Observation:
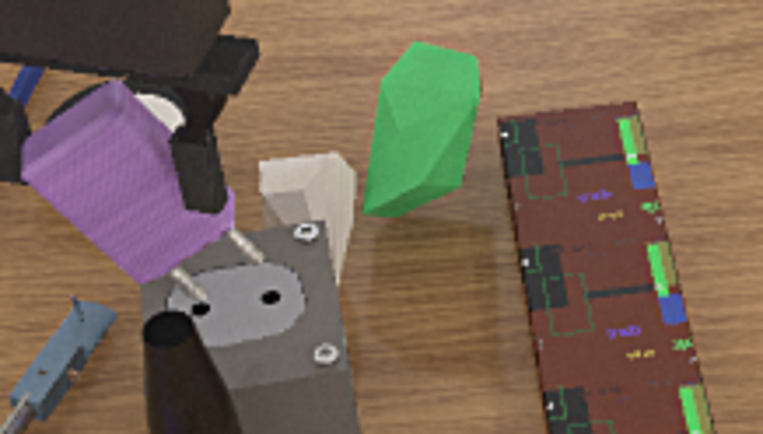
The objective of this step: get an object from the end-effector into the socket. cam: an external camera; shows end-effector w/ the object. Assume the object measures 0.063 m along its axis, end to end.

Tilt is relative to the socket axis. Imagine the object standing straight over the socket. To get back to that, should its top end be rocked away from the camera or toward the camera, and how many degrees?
Toward the camera, 9 degrees.

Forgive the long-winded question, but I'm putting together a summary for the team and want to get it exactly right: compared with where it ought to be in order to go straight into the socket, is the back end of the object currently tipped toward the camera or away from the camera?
Away

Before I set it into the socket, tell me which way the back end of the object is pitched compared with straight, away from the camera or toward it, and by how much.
Away from the camera by 9°

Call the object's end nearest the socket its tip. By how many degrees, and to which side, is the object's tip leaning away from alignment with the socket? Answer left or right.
29 degrees, right

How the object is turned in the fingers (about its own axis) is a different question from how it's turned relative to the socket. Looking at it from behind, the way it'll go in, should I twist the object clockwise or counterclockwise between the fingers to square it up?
clockwise

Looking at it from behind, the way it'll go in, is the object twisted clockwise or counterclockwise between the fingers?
counterclockwise
